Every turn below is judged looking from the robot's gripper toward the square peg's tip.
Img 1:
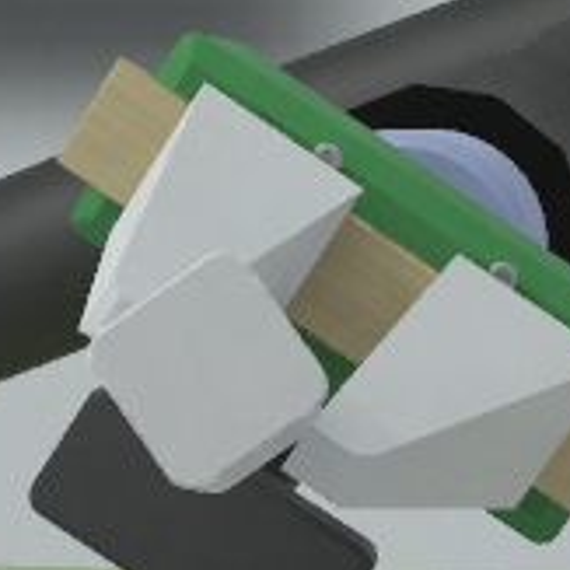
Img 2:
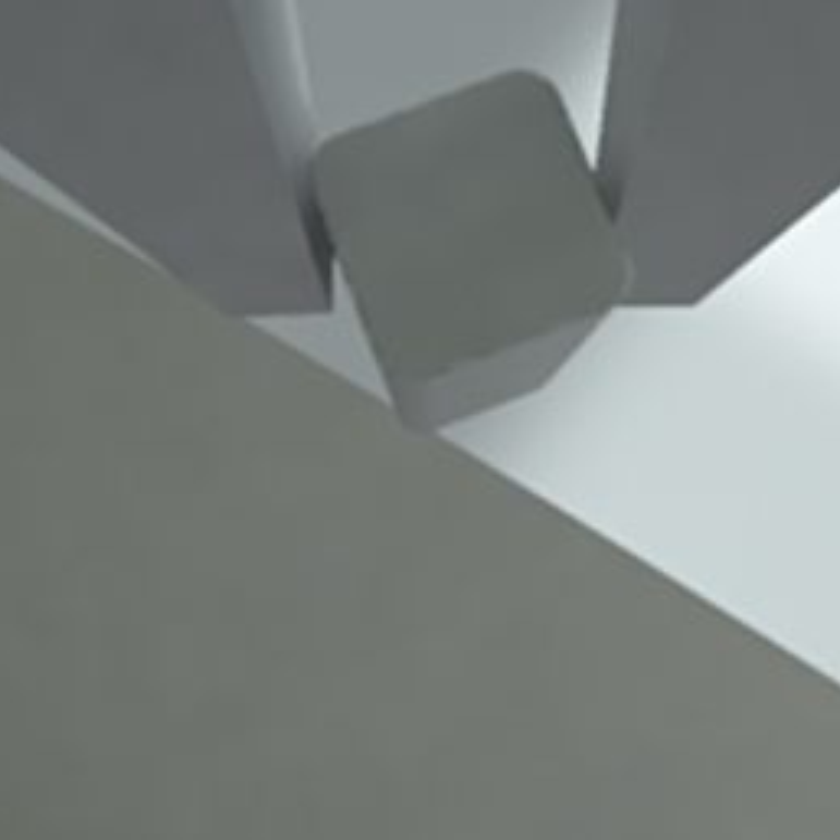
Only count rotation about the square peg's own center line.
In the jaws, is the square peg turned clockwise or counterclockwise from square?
Counterclockwise
